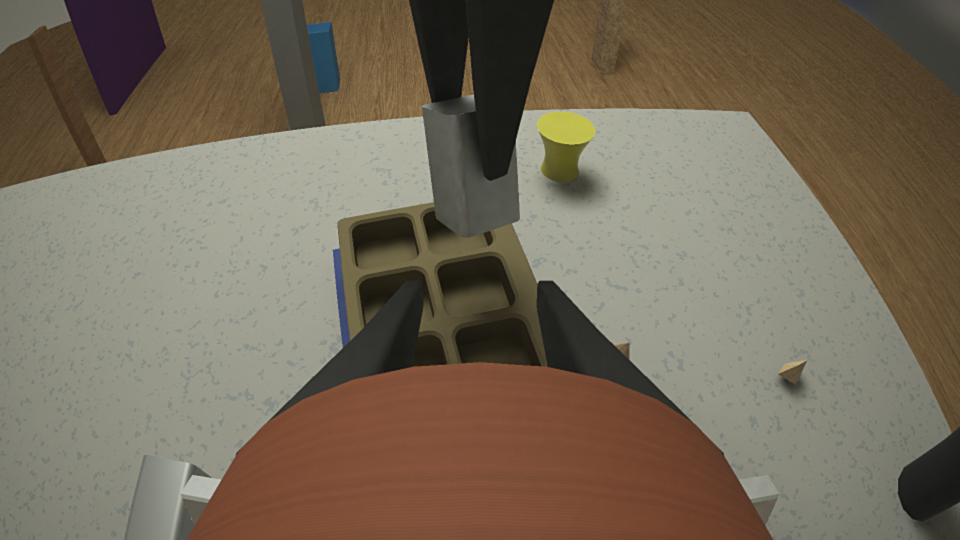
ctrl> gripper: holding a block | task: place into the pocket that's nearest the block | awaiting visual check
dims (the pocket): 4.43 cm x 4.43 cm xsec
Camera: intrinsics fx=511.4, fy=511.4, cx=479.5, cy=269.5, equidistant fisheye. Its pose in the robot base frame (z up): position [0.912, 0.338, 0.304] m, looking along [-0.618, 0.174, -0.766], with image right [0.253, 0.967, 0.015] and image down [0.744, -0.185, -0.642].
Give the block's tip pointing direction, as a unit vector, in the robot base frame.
[0.35, 0.01, -0.94]
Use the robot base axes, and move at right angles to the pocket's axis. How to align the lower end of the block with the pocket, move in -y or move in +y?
-y
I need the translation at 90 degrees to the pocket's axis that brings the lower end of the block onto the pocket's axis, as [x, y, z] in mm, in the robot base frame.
[13.3, -4.0, 0.0]
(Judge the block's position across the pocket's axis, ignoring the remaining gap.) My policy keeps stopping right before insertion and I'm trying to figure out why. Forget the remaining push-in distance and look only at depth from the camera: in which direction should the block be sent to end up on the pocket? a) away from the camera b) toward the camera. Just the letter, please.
b
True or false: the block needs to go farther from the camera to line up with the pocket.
False
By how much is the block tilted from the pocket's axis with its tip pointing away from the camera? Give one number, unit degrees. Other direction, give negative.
-19
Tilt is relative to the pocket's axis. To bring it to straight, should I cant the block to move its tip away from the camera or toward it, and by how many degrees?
Tip away from the camera, 19°
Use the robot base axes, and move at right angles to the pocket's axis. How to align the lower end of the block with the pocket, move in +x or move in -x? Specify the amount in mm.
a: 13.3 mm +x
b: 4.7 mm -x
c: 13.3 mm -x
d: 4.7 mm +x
a
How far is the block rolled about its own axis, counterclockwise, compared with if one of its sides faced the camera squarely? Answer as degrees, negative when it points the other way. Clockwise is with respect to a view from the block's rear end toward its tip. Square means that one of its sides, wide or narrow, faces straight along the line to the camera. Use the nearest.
28
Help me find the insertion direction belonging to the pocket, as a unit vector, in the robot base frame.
[0.00, 0.00, -1.00]
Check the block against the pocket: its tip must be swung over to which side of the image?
Left
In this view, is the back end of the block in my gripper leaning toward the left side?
Yes
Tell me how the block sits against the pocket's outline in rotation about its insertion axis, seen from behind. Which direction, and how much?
Counterclockwise, 16 degrees
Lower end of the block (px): (477, 217)
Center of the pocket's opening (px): (475, 283)
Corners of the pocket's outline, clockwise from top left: (434, 263), (499, 251), (518, 303), (449, 317)
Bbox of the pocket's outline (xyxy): [434, 251, 518, 317]
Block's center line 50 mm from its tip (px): (469, 136)
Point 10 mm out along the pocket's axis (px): (475, 273)
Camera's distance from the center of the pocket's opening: 32.8 cm
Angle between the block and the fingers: 20 degrees
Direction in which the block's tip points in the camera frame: [0.08, 0.86, 0.51]
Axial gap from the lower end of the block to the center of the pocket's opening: 44.7 mm
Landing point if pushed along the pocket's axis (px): (476, 266)
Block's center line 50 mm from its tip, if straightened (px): (478, 150)
